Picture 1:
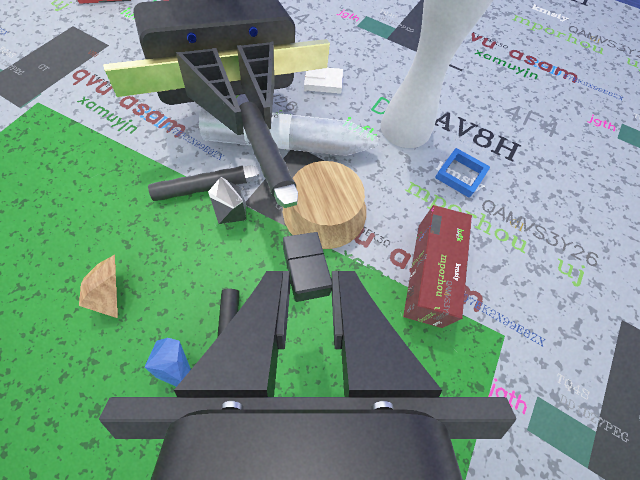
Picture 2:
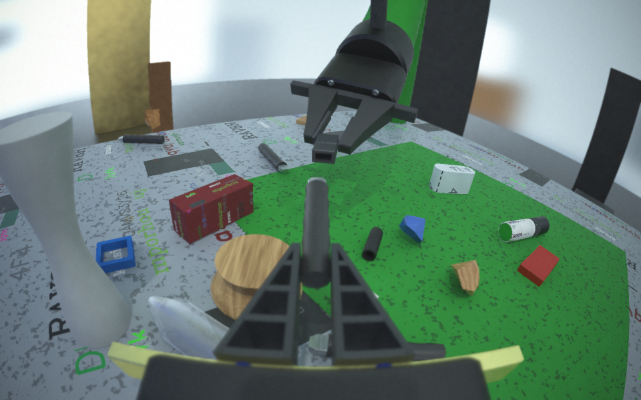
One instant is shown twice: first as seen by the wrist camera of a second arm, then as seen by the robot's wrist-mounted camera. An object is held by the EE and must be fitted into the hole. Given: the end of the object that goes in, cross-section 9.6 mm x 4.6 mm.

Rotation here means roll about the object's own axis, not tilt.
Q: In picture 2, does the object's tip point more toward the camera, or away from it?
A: Away
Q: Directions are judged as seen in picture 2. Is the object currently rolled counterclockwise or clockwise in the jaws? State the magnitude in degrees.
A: 0°
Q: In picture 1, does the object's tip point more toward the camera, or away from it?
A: Toward
